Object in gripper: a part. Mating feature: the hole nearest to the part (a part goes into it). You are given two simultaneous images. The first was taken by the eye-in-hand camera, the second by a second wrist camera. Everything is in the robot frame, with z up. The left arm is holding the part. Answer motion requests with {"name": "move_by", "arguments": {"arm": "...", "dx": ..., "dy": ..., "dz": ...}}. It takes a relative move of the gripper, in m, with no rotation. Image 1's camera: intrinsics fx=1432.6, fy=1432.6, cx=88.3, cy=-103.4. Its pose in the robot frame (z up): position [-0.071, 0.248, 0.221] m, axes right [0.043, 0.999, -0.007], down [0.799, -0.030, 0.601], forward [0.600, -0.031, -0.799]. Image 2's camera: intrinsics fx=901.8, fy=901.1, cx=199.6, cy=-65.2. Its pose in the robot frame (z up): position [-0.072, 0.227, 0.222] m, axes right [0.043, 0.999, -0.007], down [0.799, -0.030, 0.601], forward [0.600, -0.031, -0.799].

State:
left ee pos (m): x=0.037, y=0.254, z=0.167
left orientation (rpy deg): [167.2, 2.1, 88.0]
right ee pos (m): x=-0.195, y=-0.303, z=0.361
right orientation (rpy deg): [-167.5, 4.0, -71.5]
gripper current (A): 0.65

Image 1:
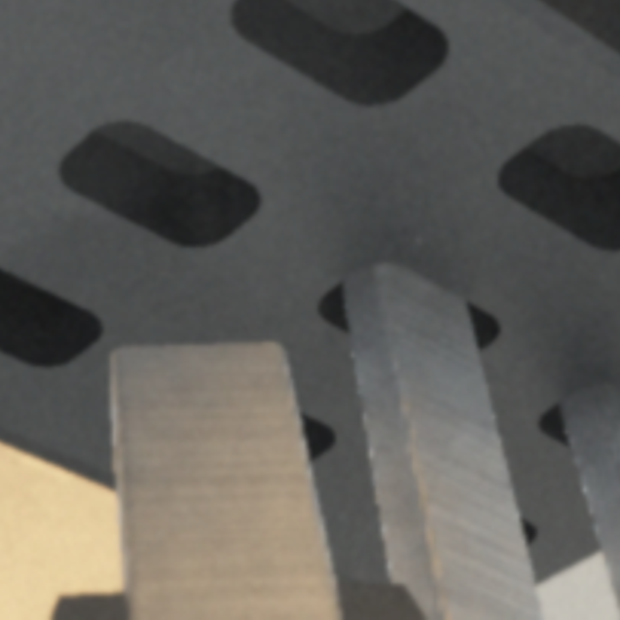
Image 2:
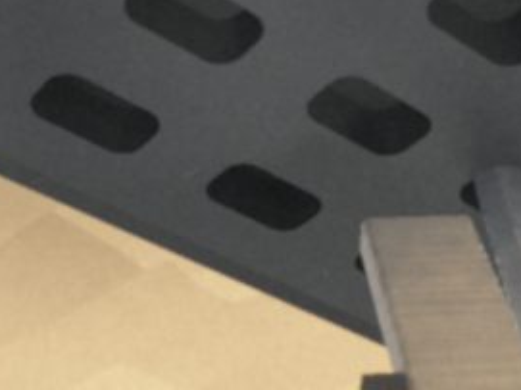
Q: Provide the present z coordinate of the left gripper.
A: 0.167 m

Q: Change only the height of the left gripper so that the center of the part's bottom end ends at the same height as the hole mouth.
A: {"name": "move_by", "arguments": {"arm": "left", "dx": 0.000, "dy": 0.000, "dz": -0.027}}

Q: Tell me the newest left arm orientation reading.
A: [167.2, 2.1, 88.0]
